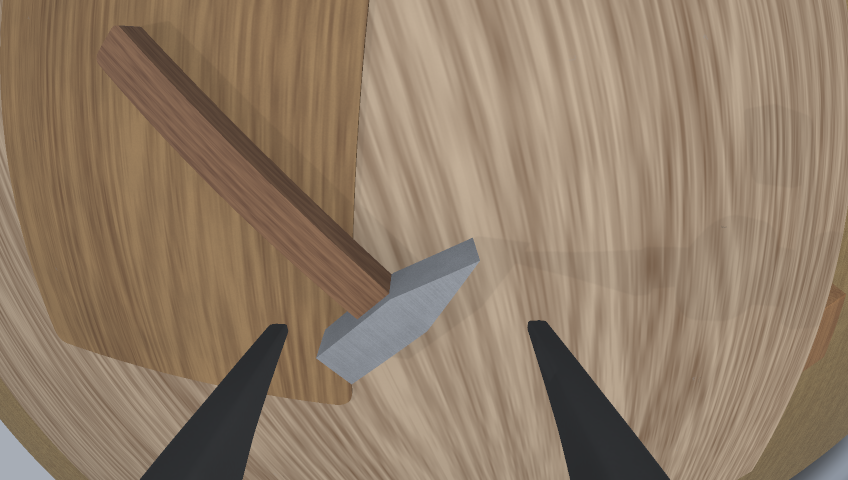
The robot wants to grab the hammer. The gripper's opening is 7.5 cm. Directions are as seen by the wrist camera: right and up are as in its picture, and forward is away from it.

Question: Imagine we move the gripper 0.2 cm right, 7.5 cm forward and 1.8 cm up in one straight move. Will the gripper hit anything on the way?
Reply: Yes.

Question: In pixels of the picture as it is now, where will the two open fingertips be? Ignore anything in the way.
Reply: (342, 260) and (493, 257)
